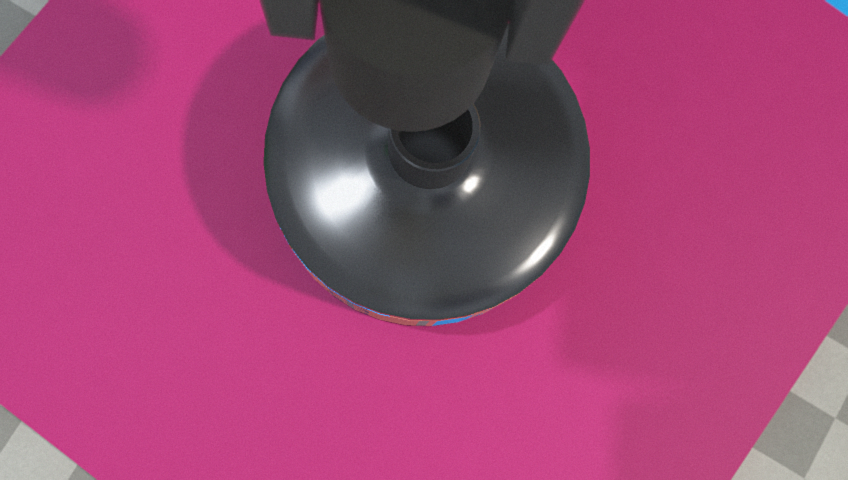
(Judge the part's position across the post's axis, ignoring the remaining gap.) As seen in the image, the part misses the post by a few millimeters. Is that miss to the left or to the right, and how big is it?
To the left, 5 mm

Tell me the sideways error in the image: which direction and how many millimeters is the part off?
Left, 5 mm

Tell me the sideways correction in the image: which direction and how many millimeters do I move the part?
Right, 5 mm
